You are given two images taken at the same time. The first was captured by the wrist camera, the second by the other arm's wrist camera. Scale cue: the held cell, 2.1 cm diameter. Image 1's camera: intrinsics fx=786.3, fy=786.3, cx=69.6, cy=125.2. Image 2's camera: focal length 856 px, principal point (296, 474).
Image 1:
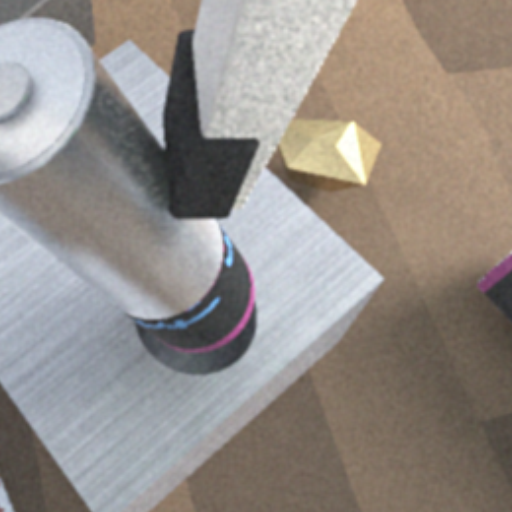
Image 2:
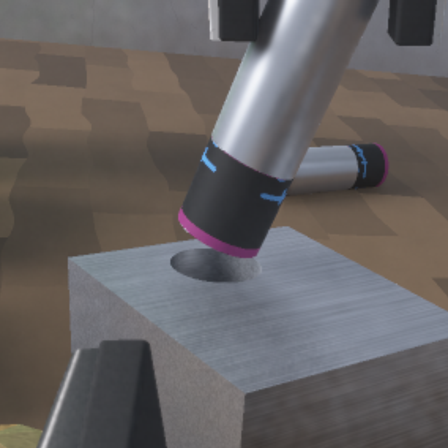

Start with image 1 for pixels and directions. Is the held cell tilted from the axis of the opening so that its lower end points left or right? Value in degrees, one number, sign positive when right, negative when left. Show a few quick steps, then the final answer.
Lower end at (196, 293)
50 mm back along its center line: (80, 173)
If it were straight, that would be at (216, 160)
The difference has a component of 132.3 px left
At about 7.98 px/mm, that's 132.3 / 7.98 = 16.6 mm
Its top leans asin(16.6 / 50) = 19° that way, so its lower end points right
Answer: 19
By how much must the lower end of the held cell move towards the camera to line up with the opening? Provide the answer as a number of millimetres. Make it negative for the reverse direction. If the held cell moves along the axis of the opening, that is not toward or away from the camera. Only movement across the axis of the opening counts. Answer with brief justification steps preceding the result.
Image 1: lower end at (196, 293), opening at (194, 312)
Image 2: lower end at (218, 235), opening at (216, 264)
Let g be the gap along the axis, d the offset away from image 1's camera, and s the offset to the right in image 1
s ≈ -0.2 mm
In image 1 it looks 3.3 mm out along the axis: 0.3 g + 0.95 d = 3.3
In image 2 it looks 6.9 mm out along the axis: 0.93 g - 0.34 d + 0.09 s = 6.9
Solving: g = 7.8 mm, d = 1.0 mm
Answer: 1.0
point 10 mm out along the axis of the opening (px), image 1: (197, 294)
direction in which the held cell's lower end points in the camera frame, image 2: [-0.44, 0.74, 0.51]
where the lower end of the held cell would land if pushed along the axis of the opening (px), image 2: (216, 266)
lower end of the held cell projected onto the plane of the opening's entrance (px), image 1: (194, 307)
